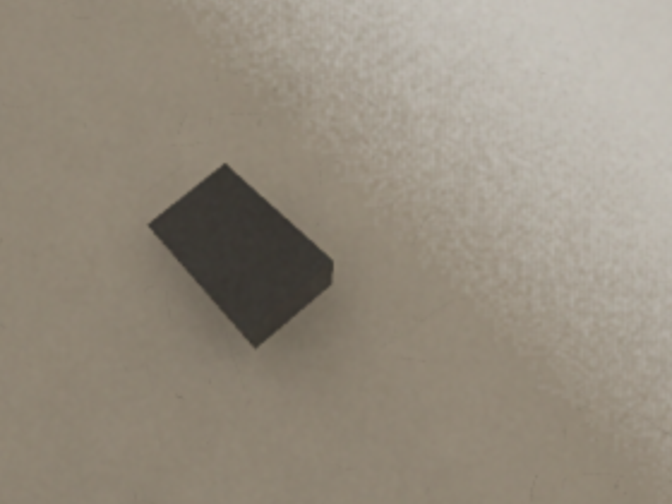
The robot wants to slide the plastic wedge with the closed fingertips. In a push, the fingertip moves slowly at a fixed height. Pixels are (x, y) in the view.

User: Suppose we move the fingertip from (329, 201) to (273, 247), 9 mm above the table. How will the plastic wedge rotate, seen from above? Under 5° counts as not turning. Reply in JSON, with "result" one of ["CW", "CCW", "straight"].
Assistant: {"result": "straight"}
